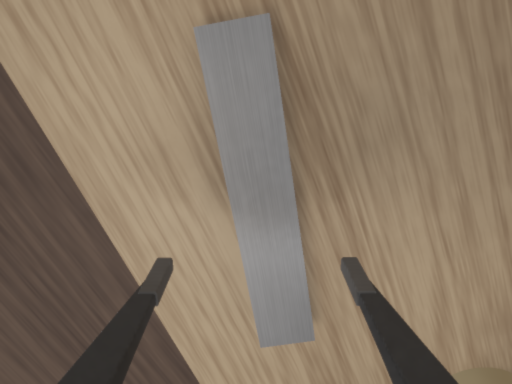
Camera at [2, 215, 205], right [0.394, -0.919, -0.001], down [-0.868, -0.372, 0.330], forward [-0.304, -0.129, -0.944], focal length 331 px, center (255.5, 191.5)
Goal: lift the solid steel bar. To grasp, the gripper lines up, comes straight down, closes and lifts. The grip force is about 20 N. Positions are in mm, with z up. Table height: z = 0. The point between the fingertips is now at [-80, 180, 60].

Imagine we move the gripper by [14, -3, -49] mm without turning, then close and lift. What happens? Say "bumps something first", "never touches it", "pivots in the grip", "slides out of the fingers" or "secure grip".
secure grip
